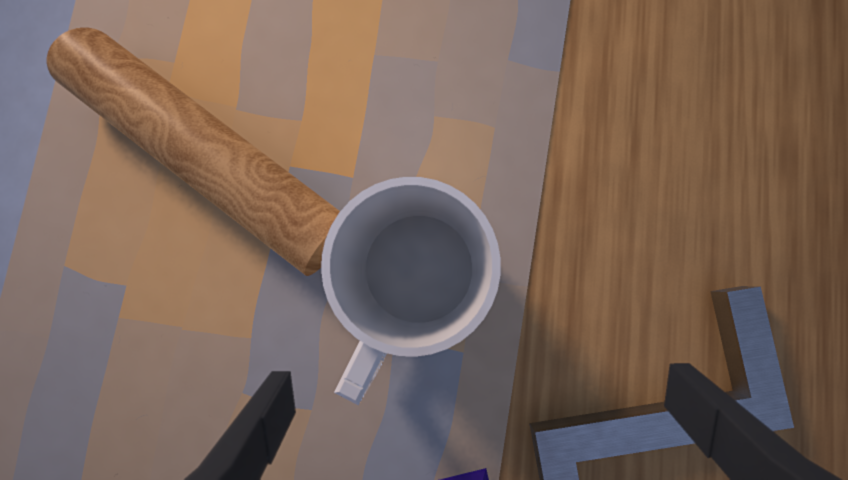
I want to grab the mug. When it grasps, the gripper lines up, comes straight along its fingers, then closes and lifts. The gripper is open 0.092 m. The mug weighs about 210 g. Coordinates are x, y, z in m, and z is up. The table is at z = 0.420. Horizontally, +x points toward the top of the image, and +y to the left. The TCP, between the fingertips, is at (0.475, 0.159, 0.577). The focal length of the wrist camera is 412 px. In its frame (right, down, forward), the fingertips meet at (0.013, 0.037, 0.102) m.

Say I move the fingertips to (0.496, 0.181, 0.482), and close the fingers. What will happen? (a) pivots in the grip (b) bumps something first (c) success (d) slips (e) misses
c

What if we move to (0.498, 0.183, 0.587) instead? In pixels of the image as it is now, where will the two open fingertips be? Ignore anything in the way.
(175, 304) and (577, 295)
